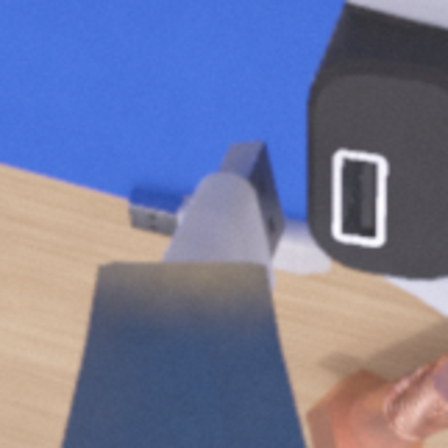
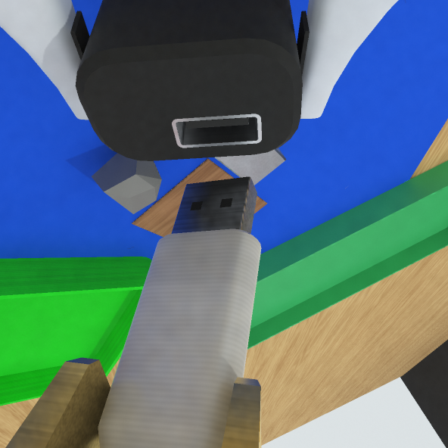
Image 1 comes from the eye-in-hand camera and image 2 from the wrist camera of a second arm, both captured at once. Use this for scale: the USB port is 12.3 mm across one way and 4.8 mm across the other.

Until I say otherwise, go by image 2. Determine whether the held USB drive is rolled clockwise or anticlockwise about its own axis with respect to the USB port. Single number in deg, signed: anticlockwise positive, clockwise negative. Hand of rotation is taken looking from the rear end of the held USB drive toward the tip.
13.8
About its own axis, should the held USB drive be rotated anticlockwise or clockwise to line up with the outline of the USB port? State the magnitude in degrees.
13.8 degrees clockwise
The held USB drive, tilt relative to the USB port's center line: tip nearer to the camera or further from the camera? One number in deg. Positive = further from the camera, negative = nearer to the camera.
1.5
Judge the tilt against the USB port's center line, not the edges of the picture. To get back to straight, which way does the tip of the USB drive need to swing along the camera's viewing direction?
Toward the camera
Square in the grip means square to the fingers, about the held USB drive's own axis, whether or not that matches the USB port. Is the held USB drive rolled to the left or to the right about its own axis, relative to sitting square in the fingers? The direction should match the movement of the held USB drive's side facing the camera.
left
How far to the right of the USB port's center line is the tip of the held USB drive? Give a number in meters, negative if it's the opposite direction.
0.001
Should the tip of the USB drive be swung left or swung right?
It should be swung left.
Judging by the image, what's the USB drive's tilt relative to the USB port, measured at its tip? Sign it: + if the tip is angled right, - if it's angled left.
9.1°
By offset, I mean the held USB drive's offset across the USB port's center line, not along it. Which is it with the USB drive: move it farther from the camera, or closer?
Move it closer to the camera, 12 mm.
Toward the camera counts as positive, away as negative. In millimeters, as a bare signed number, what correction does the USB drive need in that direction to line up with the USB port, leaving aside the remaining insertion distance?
12
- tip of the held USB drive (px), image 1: x=258, y=185
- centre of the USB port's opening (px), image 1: x=359, y=198
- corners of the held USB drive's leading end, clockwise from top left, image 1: x=229, y=142, x=266, y=139, x=286, y=226, x=251, y=229
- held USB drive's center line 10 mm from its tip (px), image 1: x=240, y=226
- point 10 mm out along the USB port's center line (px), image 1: x=341, y=251
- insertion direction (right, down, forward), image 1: [0.28, -0.59, 0.75]
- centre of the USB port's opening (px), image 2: x=217, y=131
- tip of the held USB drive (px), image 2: x=221, y=188
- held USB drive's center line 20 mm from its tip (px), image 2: x=198, y=288
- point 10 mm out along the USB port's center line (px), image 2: x=216, y=180
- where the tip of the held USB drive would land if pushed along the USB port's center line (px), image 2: x=221, y=183
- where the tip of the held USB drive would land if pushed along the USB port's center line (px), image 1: x=260, y=179
